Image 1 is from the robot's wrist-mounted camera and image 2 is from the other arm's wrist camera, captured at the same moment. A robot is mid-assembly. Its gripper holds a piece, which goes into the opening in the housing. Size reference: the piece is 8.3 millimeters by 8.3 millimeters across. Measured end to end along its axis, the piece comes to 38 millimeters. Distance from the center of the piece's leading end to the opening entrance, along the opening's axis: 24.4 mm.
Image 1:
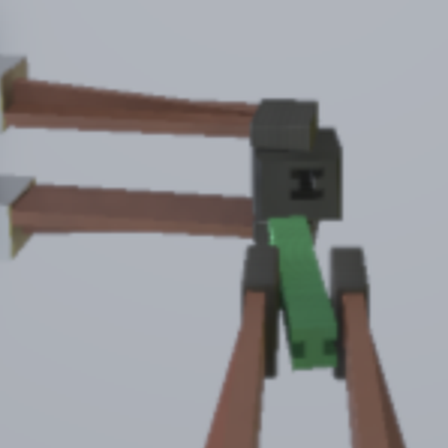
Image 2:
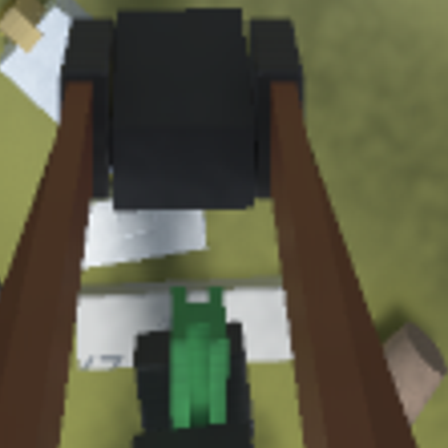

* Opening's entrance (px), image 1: (306, 184)
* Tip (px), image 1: (287, 234)
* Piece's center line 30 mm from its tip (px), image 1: (307, 318)
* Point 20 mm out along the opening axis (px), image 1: (316, 226)
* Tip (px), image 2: (198, 313)
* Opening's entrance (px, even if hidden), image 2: (191, 142)
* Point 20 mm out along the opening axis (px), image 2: (190, 246)
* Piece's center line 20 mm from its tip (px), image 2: (198, 408)
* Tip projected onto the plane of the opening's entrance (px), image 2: (199, 183)
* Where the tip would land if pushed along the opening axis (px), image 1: (278, 181)
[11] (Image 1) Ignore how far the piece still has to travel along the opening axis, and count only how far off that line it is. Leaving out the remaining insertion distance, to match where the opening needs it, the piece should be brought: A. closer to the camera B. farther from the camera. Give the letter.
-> B
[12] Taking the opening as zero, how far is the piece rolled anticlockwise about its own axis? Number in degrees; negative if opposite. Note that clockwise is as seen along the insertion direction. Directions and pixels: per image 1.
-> 0
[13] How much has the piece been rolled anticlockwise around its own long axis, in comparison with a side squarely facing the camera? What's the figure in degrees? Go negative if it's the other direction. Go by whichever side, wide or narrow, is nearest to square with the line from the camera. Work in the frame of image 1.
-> -13
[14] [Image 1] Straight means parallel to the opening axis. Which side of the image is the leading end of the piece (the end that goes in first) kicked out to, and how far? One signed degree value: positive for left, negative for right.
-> 2°
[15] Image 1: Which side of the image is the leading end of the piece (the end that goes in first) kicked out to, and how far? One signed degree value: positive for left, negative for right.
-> 2°
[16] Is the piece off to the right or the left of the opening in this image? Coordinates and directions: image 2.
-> The right
